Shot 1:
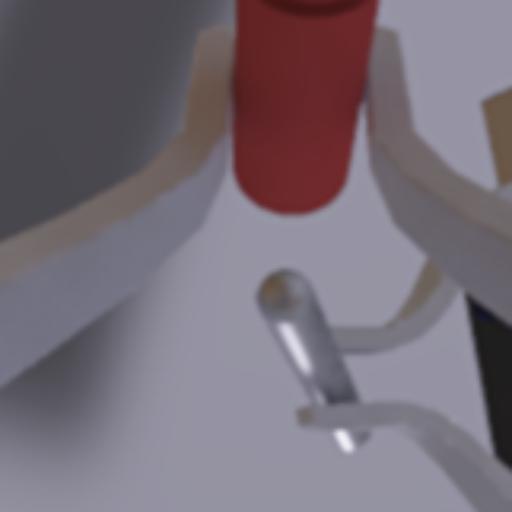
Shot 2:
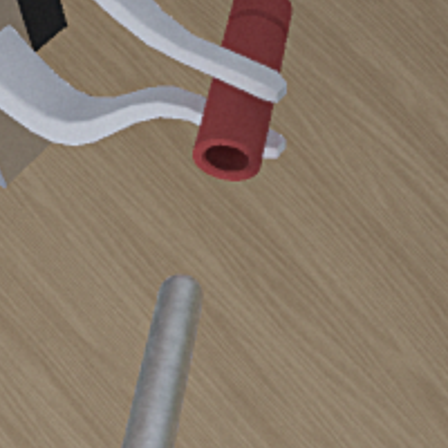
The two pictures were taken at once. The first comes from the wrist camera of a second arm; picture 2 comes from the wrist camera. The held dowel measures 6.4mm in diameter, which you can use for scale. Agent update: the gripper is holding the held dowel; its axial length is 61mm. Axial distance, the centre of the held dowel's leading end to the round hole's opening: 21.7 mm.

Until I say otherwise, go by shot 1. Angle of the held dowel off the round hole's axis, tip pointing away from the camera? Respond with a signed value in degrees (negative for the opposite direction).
-5
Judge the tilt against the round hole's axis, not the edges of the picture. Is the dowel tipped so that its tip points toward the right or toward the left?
Its tip points toward the left.
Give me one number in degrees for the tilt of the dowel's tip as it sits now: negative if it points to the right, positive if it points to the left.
+12°
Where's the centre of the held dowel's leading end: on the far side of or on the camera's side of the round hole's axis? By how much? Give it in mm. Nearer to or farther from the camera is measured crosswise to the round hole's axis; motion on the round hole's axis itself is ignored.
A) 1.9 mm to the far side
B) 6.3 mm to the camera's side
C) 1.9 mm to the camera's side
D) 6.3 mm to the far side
C
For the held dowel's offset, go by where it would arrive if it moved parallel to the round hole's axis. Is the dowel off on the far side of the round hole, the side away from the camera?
No
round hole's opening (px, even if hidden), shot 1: (290, 164)
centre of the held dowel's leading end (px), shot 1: (280, 287)
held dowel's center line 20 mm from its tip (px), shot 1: (309, 347)
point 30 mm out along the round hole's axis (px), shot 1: (276, 303)
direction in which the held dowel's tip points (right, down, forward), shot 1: [-0.16, -0.59, -0.79]
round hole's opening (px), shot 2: (226, 160)
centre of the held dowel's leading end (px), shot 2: (184, 279)
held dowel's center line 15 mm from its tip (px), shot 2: (165, 365)
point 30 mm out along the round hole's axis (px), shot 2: (185, 334)
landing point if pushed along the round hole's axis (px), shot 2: (214, 158)
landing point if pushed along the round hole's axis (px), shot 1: (291, 183)
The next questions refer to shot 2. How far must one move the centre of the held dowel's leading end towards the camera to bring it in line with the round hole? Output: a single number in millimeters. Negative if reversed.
0.3
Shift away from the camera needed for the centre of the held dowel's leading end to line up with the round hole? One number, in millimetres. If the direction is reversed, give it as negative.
-0.3
